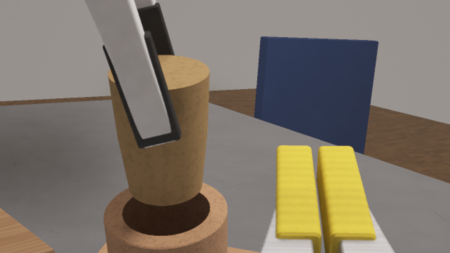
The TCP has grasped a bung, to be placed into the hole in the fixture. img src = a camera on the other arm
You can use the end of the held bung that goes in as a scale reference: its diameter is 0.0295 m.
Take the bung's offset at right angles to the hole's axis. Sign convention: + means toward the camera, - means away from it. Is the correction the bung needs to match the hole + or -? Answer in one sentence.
The correction is +.

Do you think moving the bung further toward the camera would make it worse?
No

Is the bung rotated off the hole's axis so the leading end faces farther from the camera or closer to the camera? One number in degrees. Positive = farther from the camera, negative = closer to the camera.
0.7

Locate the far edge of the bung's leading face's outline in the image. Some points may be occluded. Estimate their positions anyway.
(165, 166)

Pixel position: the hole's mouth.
(166, 209)

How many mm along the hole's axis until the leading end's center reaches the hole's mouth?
7.0 mm

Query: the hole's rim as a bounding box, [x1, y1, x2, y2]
[122, 185, 210, 235]

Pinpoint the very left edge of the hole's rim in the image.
(122, 212)

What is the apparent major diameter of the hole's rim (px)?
88 px

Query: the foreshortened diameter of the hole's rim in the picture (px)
50 px

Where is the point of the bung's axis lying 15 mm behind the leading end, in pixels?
(164, 147)

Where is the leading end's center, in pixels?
(166, 184)

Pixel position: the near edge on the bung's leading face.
(167, 205)

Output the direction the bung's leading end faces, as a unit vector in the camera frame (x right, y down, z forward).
[-0.04, 0.89, 0.45]
